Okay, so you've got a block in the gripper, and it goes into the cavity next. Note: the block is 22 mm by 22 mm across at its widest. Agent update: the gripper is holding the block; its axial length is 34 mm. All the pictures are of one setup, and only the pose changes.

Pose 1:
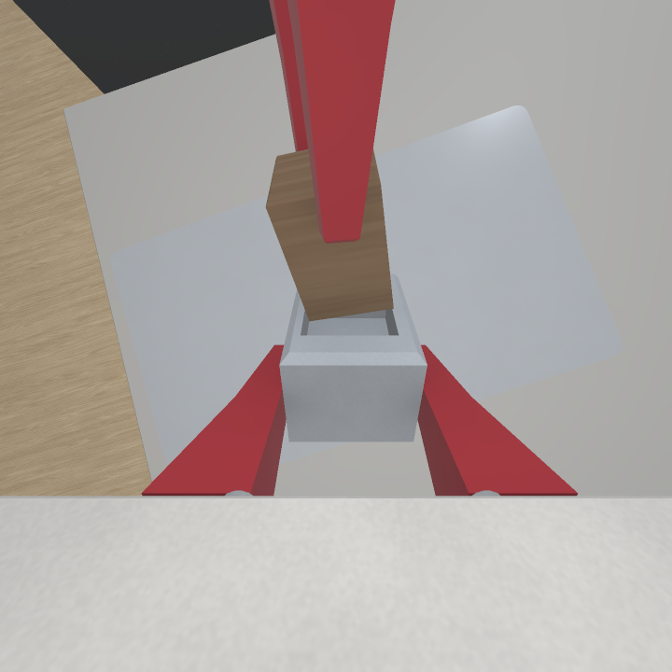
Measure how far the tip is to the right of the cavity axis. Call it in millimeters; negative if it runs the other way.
0

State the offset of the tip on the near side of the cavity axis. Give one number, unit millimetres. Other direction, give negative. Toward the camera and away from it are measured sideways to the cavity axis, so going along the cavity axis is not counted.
-3

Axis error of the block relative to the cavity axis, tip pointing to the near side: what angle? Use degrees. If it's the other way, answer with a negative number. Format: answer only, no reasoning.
-16
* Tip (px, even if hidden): [349, 287]
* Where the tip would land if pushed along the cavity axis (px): [349, 305]
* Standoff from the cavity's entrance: 6 mm

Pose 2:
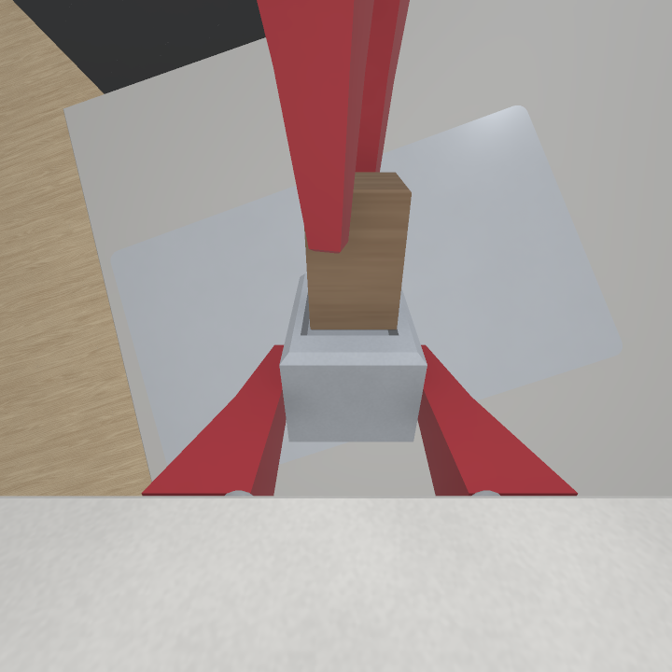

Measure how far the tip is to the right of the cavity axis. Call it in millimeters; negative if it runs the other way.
1

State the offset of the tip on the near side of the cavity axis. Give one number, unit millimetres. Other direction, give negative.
-1

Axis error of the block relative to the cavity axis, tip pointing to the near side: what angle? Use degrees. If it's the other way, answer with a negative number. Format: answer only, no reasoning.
0
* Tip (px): [352, 309]
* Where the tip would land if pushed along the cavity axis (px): [352, 310]
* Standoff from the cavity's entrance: 0 mm
